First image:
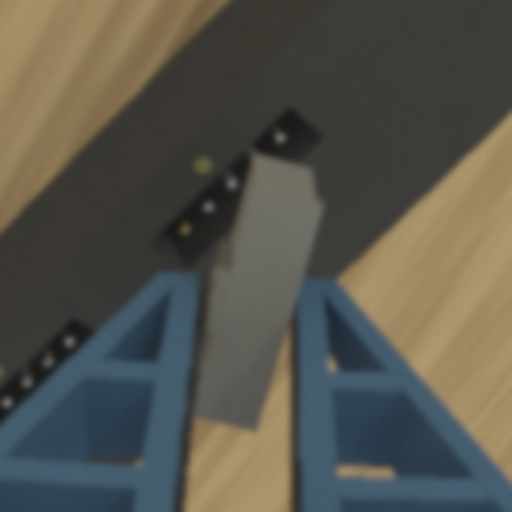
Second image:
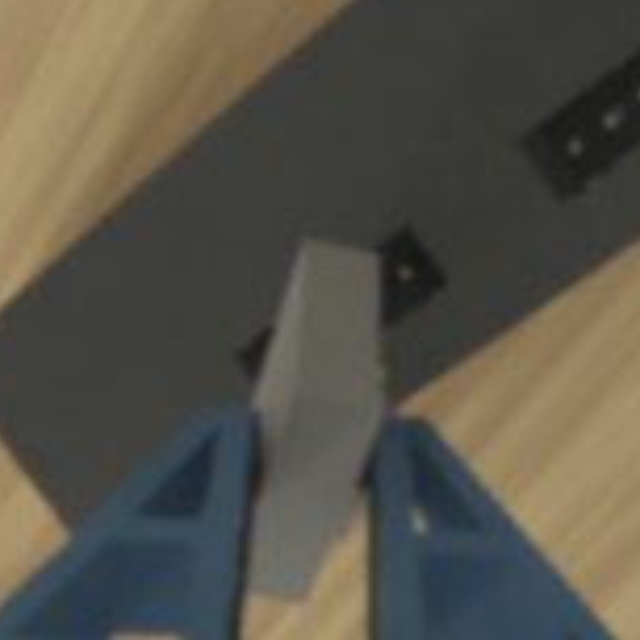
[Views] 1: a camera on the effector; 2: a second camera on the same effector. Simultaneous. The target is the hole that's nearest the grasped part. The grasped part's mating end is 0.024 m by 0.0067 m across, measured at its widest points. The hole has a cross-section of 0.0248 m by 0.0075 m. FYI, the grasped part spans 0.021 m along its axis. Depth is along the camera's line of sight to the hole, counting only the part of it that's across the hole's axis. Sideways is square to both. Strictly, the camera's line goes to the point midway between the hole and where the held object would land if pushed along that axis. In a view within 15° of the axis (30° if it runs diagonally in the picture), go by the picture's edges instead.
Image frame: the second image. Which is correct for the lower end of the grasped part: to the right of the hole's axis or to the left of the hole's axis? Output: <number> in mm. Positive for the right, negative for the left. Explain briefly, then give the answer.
Leading end at (309, 342), hole at (338, 321)
Gap along the axis ≈ 11.2 mm
Pushed straight in, it lands at (353, 307)
Its miss has a component of 15.0 px to the right
Scale that way ≈ 9.46 px/mm
Offset = 15.0 / 9.46 = 1.6 mm
Answer: 1.6
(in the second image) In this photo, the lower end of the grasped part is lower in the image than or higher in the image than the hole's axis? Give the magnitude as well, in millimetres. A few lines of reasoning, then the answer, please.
Leading end at (309, 342), hole at (338, 321)
Gap along the axis ≈ 11.2 mm
Pushed straight in, it lands at (353, 307)
Its miss has a component of 16.6 px toward the top of the picture
Scale that way ≈ 9.46 px/mm
Offset = 16.6 / 9.46 = 1.8 mm
Answer: higher, 1.8 mm
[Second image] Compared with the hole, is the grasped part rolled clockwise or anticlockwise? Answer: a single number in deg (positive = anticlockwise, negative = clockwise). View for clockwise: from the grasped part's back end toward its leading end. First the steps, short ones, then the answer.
Across its leading end, its midline runs from (273, 335) to (344, 349)
Matched to the hole, that would run from (283, 323) to (334, 361)
So it's rolled about 31° anticlockwise
Answer: 31
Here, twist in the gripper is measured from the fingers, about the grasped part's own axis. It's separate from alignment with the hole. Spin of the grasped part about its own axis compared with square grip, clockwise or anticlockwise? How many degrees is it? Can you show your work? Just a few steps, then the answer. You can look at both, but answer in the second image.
Across its leading end, its midline runs from (273, 335) to (344, 349)
Square in the fingers, that would run from (273, 341) to (345, 344)
So it's rolled about 12° clockwise
Answer: clockwise, 12°
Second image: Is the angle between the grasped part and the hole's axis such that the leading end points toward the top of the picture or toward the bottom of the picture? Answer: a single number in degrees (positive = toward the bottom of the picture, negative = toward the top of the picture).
-22
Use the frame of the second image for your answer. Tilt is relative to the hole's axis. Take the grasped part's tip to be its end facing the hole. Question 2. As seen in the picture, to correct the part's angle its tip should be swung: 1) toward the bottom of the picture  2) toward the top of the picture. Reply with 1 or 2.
1
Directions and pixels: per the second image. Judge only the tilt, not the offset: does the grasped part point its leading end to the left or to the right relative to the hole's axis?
left
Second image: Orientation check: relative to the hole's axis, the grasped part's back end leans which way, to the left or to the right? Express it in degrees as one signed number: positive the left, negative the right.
-20
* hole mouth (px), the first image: (236, 190)
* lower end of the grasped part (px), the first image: (256, 257)
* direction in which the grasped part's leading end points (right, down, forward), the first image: [0.06, -0.22, 0.97]
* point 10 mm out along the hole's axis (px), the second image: (298, 353)
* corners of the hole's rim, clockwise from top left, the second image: (232, 354), (406, 223), (453, 285), (275, 411)
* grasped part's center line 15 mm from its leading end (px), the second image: (303, 459)
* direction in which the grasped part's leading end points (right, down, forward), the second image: [0.06, -0.64, 0.77]
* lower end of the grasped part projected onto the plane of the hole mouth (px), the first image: (224, 204)
